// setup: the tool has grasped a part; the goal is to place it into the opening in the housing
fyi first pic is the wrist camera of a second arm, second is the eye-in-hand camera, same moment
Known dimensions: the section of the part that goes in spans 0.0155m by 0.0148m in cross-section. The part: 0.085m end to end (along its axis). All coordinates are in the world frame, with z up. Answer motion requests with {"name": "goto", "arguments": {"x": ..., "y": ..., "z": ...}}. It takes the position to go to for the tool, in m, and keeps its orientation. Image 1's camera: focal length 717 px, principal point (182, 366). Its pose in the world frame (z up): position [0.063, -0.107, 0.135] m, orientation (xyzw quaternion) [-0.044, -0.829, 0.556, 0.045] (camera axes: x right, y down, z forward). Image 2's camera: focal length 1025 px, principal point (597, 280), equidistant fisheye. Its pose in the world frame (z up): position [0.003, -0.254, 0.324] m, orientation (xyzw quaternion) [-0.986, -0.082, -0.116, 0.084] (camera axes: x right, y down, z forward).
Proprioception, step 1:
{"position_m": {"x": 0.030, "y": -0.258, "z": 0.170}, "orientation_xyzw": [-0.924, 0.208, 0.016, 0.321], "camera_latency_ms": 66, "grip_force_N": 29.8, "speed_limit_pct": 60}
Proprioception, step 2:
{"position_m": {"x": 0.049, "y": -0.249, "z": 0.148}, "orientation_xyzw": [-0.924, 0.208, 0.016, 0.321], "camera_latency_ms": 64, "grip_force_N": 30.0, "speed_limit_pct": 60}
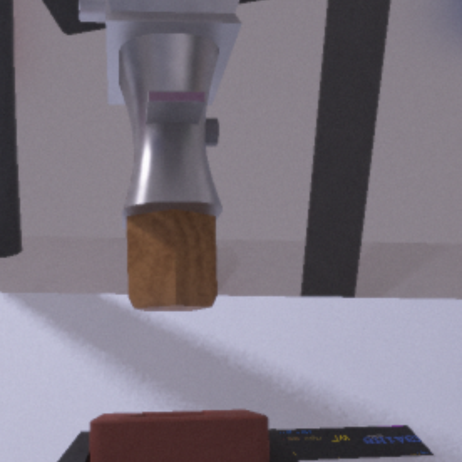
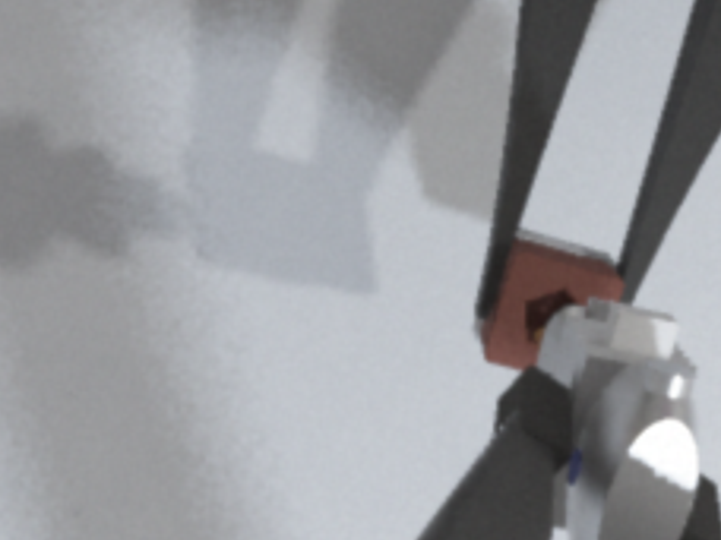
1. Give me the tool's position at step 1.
{"x": 0.030, "y": -0.258, "z": 0.170}

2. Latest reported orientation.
[-0.924, 0.208, 0.016, 0.321]
